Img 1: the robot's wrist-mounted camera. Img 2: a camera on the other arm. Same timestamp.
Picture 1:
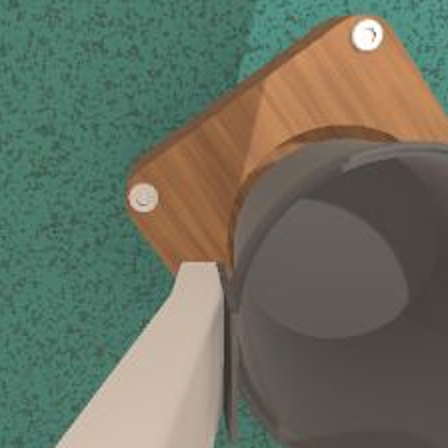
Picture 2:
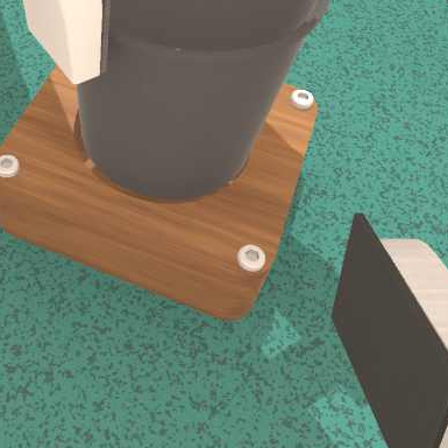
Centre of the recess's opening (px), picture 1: (337, 236)
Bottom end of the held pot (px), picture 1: (337, 243)
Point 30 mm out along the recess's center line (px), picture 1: (366, 270)
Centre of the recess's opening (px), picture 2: (162, 130)
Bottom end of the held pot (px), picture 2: (165, 130)
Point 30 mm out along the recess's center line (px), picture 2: (174, 53)
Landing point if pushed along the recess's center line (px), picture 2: (164, 133)
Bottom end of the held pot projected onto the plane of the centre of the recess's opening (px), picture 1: (336, 242)
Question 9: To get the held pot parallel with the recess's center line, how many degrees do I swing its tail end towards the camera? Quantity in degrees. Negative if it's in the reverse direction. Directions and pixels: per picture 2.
0
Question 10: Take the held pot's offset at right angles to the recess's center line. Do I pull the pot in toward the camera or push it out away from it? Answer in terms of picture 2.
Push it out away from the camera, 1.1 mm.
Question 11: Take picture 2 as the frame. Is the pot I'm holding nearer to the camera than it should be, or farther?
It's nearer than it should be.
